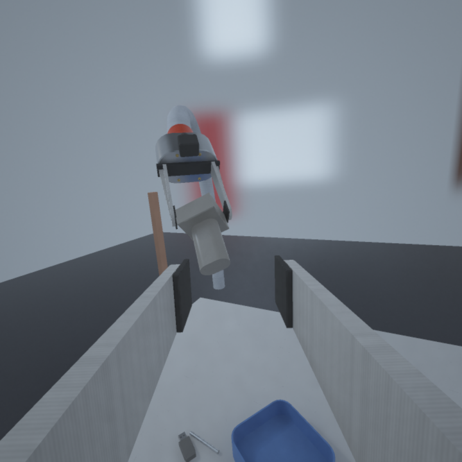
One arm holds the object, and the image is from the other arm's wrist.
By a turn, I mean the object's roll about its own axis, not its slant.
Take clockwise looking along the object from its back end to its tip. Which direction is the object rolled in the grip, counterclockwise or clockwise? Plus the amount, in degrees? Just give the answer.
Clockwise, 29°

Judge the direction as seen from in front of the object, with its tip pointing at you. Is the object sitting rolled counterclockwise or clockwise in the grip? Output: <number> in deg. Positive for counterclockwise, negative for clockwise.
29

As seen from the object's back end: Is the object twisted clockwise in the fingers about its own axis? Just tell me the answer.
Yes
